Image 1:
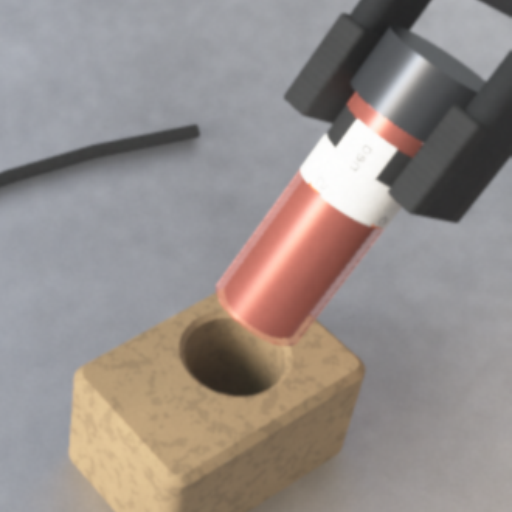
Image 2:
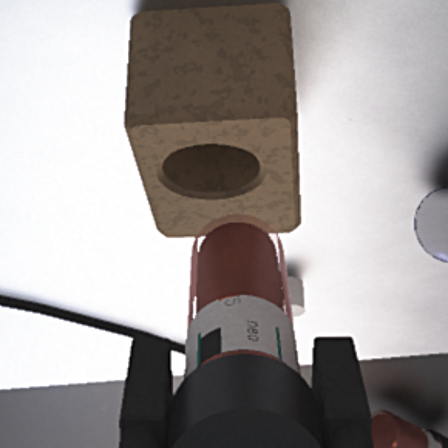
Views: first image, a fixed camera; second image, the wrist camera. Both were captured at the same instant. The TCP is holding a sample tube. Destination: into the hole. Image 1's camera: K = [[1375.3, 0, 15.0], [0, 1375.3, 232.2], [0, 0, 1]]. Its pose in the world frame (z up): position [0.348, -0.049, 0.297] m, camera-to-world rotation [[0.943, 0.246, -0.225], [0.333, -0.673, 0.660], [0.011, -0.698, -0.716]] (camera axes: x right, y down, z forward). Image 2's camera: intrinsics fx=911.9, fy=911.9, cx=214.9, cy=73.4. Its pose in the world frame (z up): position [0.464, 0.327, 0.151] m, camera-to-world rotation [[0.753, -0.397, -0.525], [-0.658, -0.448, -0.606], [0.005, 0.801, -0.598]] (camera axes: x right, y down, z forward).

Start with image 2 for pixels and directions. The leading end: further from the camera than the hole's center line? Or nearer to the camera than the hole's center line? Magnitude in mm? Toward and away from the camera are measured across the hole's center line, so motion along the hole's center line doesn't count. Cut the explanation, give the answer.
2 mm further
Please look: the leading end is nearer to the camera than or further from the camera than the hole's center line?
further
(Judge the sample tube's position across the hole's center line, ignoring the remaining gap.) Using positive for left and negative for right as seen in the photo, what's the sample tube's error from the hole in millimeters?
-6 mm
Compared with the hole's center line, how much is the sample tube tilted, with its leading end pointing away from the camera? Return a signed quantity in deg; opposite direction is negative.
34
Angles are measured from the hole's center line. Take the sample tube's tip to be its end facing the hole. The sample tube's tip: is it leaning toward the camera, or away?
away
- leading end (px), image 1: [254, 316]
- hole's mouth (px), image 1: [235, 352]
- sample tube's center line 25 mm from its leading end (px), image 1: [316, 233]
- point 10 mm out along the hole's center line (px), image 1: [240, 326]
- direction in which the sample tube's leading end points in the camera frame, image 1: [-0.49, 0.78, 0.40]
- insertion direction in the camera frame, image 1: [-0.01, 0.70, 0.72]
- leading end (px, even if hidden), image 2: [237, 253]
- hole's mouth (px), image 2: [211, 173]
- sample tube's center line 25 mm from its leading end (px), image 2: [239, 313]
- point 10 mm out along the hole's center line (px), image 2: [211, 207]
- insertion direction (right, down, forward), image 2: [-0.01, -0.80, 0.60]
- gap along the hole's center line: 21 mm
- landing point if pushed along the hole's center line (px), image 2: [235, 177]
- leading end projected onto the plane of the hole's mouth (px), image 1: [243, 373]
